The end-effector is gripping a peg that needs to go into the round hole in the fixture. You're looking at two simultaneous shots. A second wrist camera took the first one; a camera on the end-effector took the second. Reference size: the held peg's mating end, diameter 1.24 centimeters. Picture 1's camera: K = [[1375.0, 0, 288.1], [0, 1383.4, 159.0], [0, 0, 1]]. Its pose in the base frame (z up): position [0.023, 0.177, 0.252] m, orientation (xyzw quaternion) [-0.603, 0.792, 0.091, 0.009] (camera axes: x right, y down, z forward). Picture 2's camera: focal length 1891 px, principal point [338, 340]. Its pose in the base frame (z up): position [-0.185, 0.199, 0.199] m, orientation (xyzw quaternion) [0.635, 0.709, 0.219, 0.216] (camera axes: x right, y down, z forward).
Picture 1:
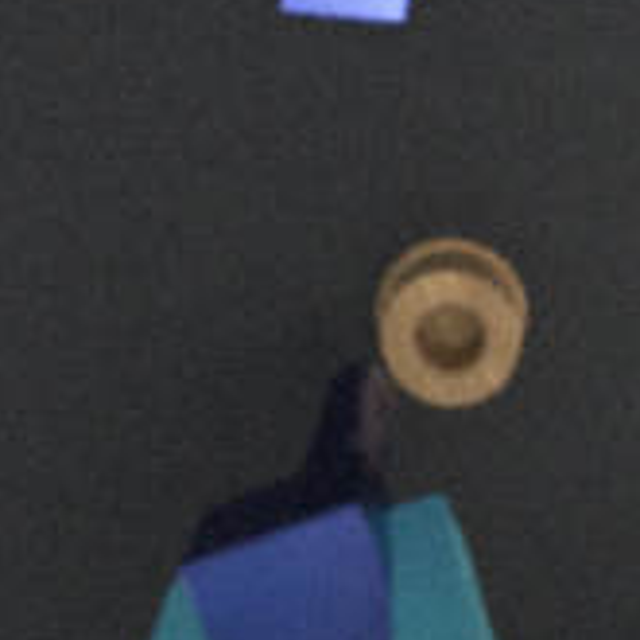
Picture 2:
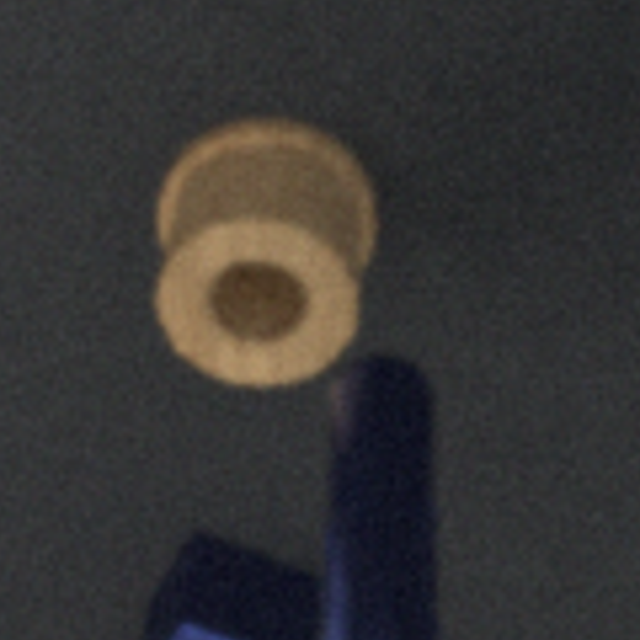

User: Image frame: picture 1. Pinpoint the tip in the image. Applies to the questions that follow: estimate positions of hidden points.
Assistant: [361, 396]

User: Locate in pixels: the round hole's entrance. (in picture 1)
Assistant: [449, 339]

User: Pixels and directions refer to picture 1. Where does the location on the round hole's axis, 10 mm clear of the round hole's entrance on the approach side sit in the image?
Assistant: [449, 353]

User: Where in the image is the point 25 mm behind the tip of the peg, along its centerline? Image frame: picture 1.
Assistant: [350, 442]

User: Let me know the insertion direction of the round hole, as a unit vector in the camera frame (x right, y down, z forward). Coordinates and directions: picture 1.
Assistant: [0.12, -0.13, 0.98]

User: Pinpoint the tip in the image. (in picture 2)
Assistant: [383, 394]

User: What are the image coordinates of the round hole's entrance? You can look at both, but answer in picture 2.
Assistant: [257, 307]

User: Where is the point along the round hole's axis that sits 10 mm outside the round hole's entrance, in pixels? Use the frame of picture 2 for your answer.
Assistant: [253, 352]

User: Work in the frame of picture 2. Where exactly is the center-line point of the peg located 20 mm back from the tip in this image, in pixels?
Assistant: [381, 501]

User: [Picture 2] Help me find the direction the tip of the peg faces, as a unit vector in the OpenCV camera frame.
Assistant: [0.03, -0.59, 0.81]

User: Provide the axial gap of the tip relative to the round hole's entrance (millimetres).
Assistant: 18

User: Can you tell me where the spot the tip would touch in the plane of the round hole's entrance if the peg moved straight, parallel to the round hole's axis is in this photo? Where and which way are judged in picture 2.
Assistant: [384, 309]

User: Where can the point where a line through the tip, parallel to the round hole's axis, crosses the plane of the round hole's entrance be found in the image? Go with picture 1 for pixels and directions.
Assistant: [368, 367]

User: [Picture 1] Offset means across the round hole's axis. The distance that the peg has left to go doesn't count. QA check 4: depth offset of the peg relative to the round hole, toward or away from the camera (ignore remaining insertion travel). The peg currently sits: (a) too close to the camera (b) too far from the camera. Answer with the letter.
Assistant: b

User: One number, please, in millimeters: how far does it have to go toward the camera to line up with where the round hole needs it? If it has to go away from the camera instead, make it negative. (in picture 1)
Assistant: +8 mm
